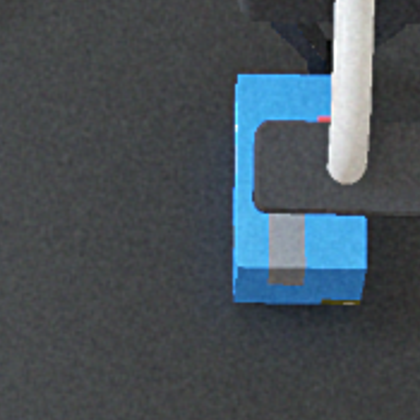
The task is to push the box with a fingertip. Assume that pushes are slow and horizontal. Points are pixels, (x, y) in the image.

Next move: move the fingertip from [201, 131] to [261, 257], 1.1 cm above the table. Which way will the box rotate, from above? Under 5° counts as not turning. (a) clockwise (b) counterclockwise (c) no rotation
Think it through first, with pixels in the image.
In the image, it goes mostly down.
The center of mass is at [298, 189]. Projected to the push's height, it's at [297, 197].
The push's line passes left of the center of mass.
Pushing down, left of the center of mass, turns it counterclockwise.
Answer: b
